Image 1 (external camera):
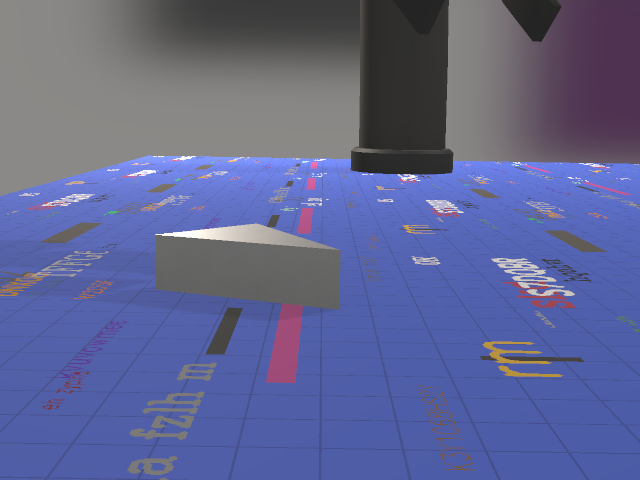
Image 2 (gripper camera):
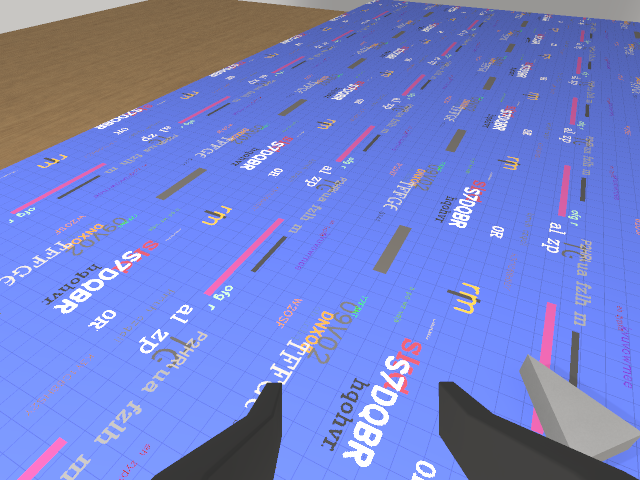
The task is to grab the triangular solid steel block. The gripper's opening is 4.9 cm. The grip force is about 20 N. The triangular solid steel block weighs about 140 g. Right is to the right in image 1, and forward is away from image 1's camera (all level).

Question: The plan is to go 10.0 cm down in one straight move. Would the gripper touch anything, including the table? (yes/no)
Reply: yes
